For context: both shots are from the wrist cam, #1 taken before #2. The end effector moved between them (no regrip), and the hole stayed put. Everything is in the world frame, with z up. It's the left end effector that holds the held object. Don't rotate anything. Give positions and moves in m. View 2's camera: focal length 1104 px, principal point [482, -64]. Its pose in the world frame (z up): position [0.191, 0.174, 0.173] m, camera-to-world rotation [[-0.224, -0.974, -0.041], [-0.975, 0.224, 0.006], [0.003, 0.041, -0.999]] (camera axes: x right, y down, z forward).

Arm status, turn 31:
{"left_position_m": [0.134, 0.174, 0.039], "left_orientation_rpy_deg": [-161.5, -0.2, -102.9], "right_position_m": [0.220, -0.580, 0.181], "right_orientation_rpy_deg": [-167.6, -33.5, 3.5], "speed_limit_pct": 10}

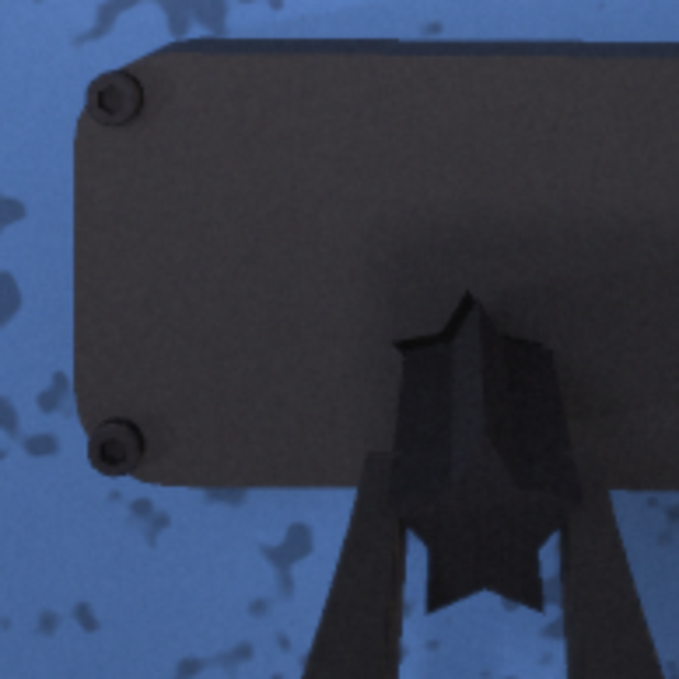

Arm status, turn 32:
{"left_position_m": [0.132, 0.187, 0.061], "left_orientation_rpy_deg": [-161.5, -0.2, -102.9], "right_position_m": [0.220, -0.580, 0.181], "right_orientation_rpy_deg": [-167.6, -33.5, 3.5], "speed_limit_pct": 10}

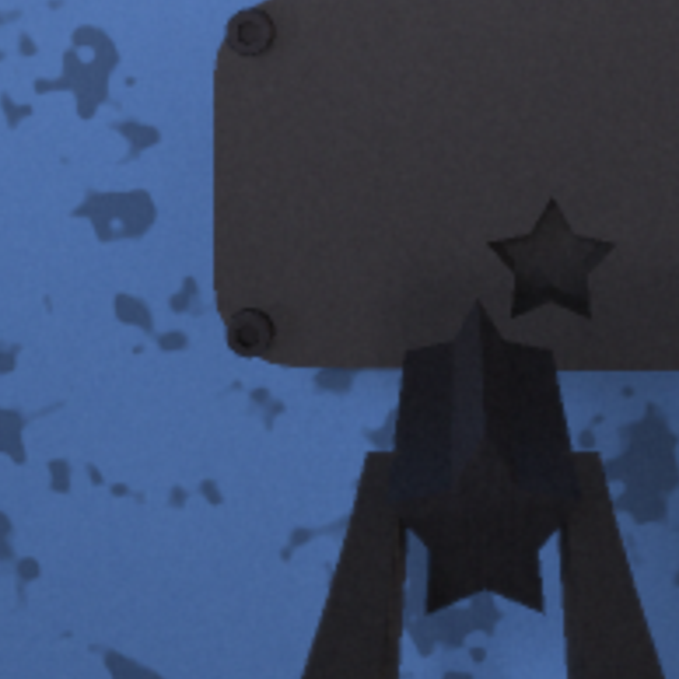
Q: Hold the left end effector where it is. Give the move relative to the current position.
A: [0.000, 0.000, 0.000]

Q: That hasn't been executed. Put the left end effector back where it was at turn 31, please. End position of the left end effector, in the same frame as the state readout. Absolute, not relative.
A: [0.134, 0.174, 0.039]
